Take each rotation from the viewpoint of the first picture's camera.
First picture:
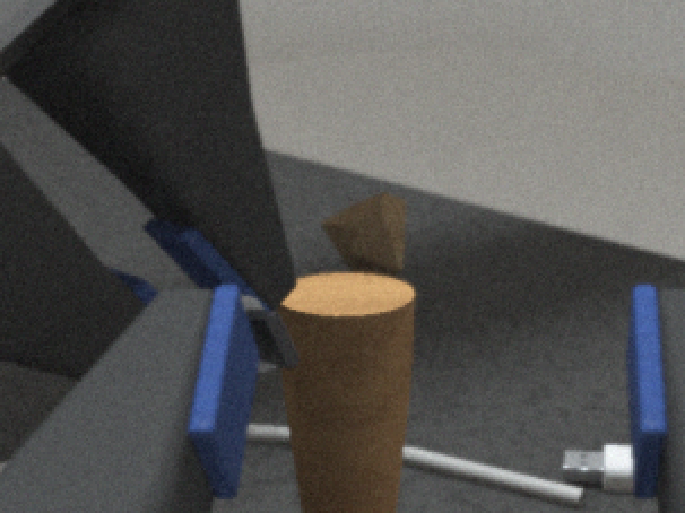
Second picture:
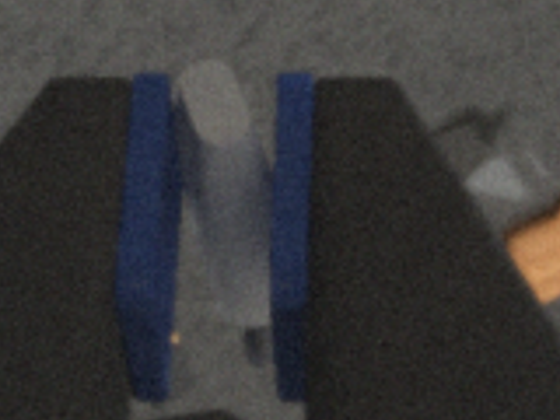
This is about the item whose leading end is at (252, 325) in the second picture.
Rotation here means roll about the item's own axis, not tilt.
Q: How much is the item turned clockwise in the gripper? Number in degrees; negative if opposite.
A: 19.0
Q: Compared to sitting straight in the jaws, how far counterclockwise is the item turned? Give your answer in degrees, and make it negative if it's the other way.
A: -19.0
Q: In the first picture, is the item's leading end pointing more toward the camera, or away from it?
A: Toward
